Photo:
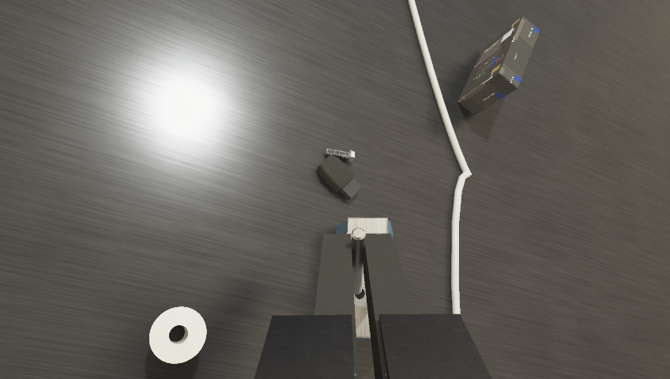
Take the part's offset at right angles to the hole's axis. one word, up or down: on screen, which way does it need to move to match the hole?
down
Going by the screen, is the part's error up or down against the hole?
The error is up on the screen.
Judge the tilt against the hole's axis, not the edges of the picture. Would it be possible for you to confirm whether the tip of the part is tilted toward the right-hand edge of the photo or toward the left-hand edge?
It is tilted toward the left-hand edge.
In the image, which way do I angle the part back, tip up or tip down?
Tip up
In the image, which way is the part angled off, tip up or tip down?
Tip down
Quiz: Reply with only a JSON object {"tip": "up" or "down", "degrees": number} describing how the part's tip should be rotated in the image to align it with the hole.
{"tip": "up", "degrees": 16}
